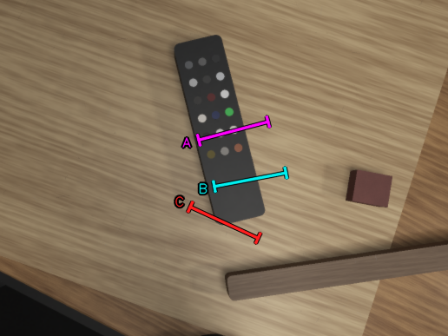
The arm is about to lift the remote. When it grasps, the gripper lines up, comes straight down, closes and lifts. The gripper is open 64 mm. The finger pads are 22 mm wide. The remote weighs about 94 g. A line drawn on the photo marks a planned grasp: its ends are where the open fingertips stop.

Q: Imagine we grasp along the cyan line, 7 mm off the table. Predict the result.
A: A finger hits the remote on the way in.
